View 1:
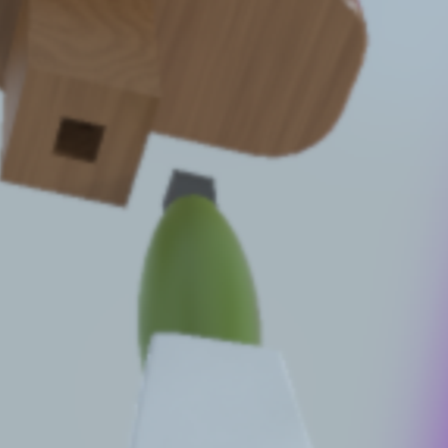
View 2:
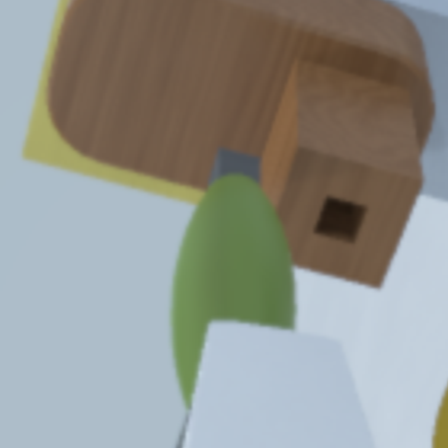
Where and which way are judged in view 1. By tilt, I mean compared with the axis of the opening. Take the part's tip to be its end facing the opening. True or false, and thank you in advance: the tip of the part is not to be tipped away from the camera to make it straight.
True

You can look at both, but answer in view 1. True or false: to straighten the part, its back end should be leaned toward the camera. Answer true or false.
false

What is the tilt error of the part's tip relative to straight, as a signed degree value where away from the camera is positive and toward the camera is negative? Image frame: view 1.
+3°

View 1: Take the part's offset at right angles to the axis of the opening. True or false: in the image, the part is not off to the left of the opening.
True

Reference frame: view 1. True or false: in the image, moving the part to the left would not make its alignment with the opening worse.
True

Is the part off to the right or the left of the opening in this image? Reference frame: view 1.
The right

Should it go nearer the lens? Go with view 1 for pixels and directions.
Yes
